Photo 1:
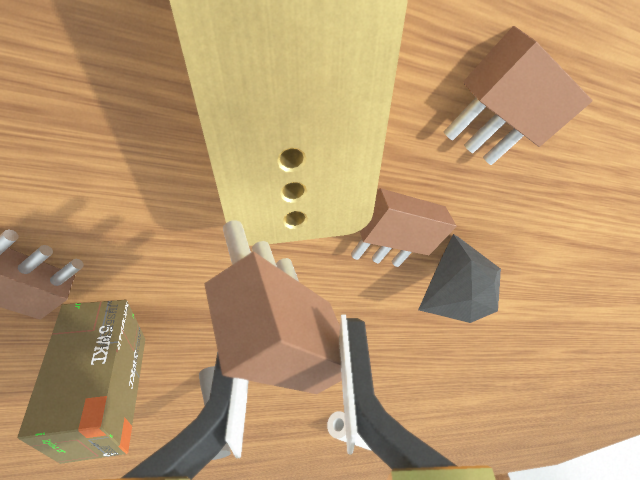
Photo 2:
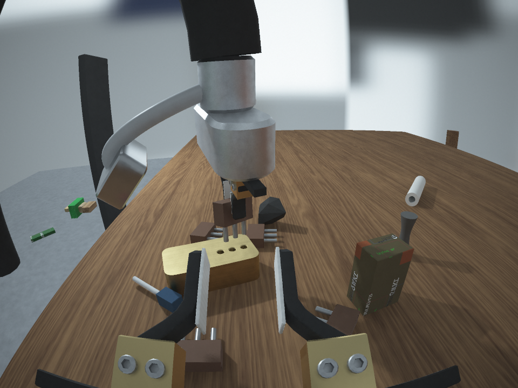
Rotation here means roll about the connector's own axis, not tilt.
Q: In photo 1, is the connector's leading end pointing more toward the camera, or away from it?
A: Away

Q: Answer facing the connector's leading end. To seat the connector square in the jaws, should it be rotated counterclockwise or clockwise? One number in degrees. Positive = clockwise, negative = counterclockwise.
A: -29

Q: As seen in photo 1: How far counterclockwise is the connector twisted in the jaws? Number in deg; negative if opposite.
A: +29

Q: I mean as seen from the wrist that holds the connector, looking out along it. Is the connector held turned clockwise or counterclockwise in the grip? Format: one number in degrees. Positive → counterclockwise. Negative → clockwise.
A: +29
